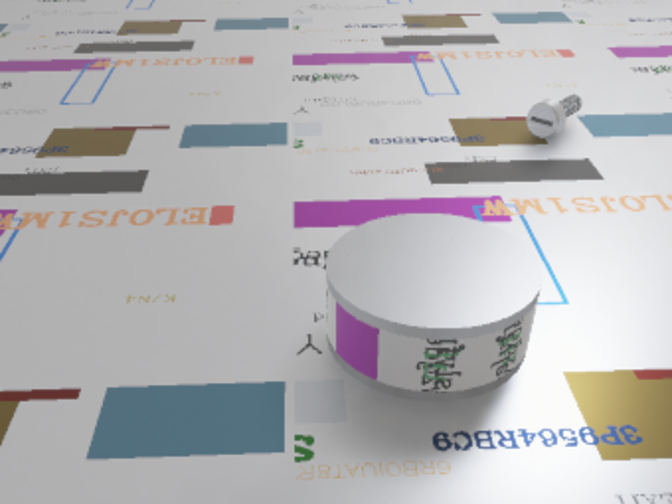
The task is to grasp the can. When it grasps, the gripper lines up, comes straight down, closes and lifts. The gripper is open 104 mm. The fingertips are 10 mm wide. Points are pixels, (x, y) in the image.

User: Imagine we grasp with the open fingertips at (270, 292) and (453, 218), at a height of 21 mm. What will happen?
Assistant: It slips out as the fingers close.
